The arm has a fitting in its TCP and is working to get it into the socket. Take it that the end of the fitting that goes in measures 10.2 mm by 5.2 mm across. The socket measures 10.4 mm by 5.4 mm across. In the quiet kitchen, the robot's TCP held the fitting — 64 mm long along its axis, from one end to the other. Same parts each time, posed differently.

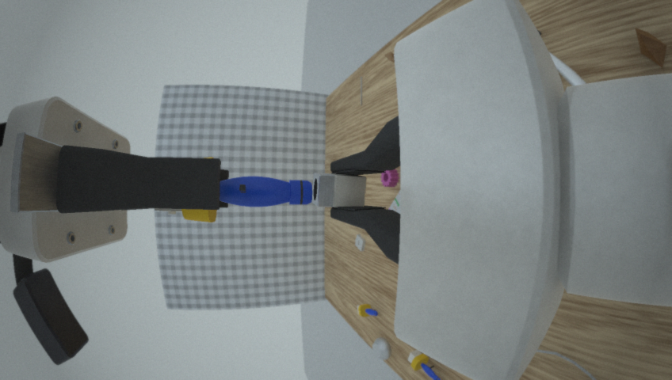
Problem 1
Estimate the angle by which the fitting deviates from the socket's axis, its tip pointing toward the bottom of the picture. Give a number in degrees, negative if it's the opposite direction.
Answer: 0
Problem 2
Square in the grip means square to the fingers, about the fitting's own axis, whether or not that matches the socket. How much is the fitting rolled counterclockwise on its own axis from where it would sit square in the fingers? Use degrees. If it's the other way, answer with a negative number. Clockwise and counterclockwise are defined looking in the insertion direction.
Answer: 3

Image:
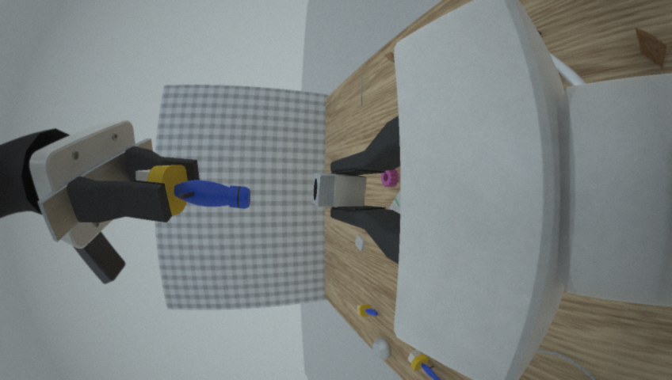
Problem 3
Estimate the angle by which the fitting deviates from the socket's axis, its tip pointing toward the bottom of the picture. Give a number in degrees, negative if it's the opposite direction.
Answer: 4
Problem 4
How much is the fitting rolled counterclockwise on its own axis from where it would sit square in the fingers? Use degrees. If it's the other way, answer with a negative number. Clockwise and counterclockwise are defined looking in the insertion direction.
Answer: 19

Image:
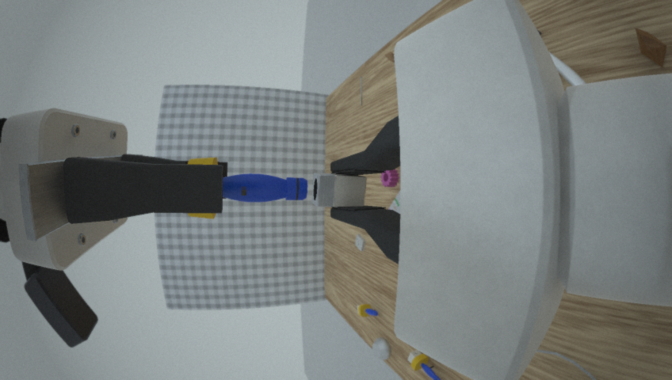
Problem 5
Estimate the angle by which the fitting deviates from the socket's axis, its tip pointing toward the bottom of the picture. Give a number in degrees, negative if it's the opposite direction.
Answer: 0
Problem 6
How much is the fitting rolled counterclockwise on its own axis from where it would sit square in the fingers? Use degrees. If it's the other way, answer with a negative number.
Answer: 0

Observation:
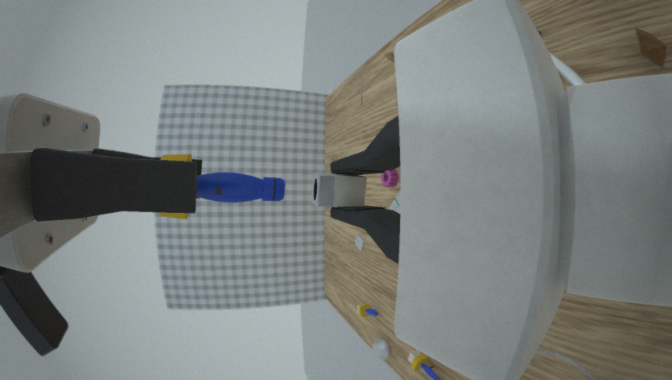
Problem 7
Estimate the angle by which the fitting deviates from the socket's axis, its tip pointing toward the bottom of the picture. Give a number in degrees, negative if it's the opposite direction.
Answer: 1
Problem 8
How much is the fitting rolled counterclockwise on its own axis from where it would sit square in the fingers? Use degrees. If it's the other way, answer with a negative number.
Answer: 0

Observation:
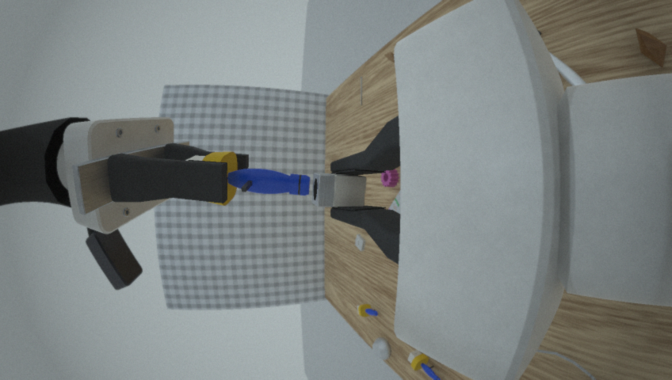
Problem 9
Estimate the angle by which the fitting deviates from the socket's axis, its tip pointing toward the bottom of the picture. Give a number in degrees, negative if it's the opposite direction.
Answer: 4
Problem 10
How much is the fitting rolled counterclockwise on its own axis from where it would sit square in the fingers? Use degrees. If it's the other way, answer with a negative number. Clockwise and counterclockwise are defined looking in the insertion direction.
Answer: -5

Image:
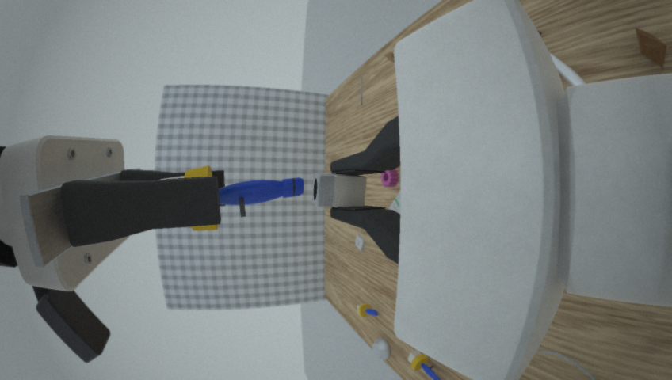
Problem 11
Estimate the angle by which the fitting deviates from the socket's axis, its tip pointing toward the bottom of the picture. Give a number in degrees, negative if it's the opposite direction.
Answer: -8
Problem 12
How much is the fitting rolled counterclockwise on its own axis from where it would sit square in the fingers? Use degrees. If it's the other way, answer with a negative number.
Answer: -32

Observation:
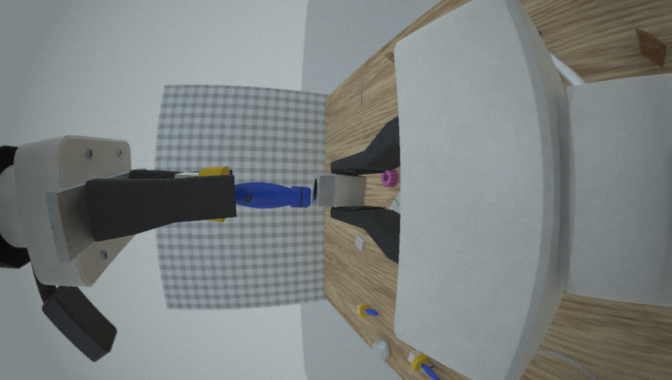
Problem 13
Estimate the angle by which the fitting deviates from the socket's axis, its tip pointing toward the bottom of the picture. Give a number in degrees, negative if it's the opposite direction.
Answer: 2
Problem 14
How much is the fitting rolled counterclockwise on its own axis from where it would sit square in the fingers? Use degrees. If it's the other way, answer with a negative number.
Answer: 0

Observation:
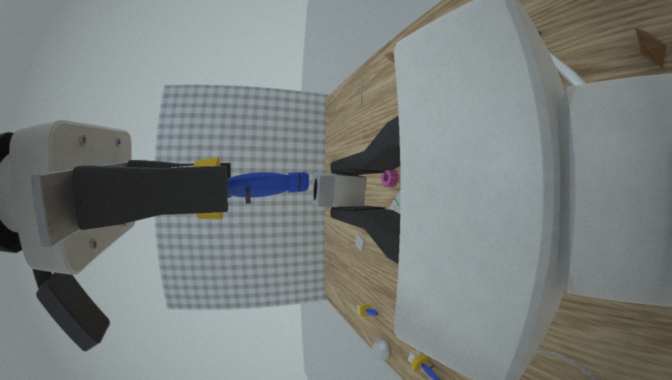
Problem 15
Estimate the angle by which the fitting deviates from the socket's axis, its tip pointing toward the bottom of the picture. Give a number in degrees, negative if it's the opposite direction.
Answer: -5
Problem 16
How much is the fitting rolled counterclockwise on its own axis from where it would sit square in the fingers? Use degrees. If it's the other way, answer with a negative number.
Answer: -22
